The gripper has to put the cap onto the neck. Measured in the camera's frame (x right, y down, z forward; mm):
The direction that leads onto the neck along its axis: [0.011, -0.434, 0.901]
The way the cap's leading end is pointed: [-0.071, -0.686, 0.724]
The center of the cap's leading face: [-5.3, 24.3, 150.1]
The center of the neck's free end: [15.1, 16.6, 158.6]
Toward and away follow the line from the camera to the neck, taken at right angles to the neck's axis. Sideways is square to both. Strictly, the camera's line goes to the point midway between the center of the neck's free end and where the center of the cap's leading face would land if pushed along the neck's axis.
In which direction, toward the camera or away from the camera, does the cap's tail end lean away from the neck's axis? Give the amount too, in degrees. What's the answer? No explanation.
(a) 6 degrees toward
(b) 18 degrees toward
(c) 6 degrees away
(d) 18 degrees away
d

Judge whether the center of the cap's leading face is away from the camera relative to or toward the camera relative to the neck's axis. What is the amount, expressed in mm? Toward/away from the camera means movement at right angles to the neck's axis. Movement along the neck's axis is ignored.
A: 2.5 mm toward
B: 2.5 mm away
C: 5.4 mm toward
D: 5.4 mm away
B

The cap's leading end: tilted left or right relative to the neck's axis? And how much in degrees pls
Left, 4 degrees

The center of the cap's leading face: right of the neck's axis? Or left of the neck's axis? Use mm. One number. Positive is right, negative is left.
-20.4
